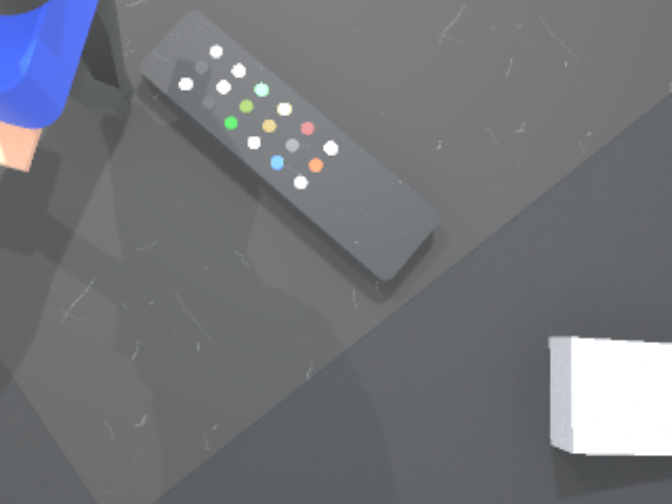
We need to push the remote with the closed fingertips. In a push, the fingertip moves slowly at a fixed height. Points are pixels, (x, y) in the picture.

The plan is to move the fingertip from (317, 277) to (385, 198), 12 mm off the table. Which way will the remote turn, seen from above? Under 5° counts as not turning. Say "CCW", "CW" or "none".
CCW
